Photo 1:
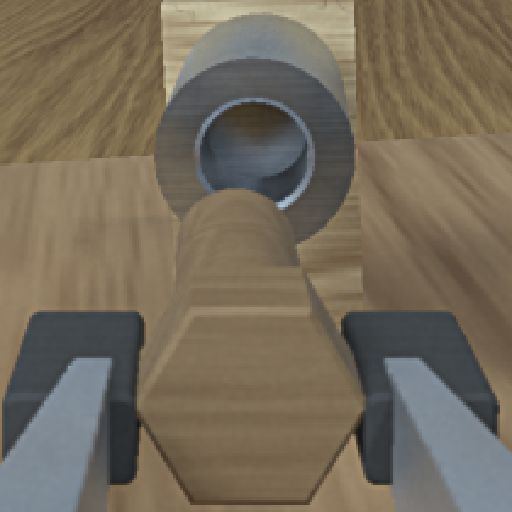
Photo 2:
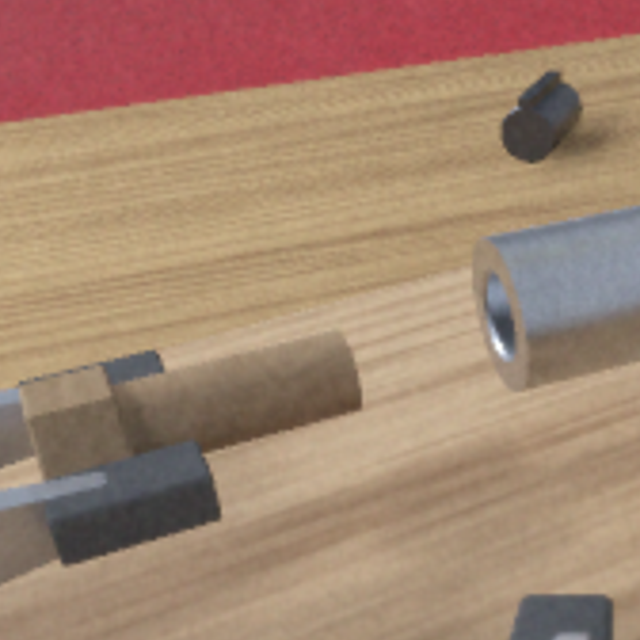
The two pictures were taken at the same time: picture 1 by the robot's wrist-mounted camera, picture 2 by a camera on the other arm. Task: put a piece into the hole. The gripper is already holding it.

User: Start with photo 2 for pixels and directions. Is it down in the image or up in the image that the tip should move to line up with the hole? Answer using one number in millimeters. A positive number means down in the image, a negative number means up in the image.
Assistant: -3
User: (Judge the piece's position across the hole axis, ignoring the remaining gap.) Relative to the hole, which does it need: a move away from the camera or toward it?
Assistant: toward
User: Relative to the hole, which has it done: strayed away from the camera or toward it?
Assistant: away
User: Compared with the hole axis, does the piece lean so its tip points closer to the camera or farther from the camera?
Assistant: farther
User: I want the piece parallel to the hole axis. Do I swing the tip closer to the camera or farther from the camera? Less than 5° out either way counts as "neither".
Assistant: neither
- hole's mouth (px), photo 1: [254, 156]
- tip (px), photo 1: [235, 246]
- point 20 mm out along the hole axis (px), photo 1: [249, 202]
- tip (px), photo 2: [347, 370]
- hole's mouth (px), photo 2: [498, 315]
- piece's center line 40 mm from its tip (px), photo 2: [52, 448]
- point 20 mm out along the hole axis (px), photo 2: [367, 345]
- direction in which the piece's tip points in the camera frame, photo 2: [0.87, -0.25, 0.42]
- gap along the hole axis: 23 mm
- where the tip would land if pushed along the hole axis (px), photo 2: [497, 334]
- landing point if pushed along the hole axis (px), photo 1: [242, 188]
